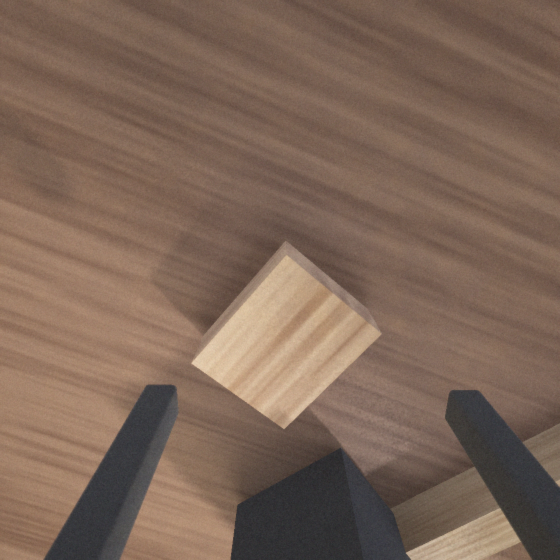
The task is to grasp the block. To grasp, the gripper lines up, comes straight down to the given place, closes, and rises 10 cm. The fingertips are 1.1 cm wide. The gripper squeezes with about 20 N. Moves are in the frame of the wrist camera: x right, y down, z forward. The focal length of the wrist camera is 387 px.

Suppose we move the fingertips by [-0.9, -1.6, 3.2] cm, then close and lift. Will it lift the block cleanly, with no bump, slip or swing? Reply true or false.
true

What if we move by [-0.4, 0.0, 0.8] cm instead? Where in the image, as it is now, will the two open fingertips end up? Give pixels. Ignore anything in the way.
[171, 391] and [421, 396]

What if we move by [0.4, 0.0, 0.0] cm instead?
[191, 400] and [460, 405]

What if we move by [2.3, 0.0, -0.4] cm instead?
[257, 404] and [534, 409]

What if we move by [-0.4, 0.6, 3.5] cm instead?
[192, 387] and [397, 391]

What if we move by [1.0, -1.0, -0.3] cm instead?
[209, 368] and [485, 372]

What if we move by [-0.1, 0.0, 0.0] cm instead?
[173, 400] and [442, 405]

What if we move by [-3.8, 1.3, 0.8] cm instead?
[63, 434] and [314, 439]

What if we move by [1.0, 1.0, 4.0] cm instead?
[229, 394] and [427, 397]
